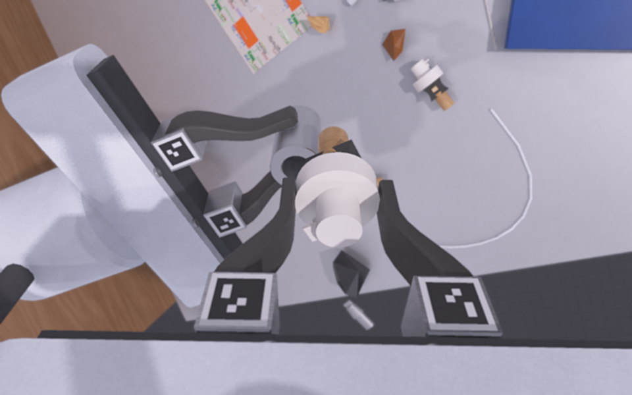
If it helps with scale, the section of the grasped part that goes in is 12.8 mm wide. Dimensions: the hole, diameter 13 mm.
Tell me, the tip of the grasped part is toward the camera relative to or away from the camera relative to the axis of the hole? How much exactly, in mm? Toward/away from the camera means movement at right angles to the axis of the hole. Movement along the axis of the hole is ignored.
Toward, 16.2 mm

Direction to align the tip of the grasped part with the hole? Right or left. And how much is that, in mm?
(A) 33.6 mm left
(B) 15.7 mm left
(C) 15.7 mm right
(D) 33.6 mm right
B

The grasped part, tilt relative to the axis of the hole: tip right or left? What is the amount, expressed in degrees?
Left, 1°

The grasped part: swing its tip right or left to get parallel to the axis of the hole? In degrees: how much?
Right, 1°

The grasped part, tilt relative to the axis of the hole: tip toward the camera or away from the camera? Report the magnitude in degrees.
Toward, 3°
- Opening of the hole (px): [296, 168]
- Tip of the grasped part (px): [333, 138]
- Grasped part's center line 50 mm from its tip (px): [338, 222]
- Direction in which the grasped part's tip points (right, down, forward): [-0.01, -0.66, 0.75]
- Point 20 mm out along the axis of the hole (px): [294, 196]

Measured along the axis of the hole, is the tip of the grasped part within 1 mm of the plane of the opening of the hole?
Yes
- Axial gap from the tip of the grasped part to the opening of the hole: 1.0 mm
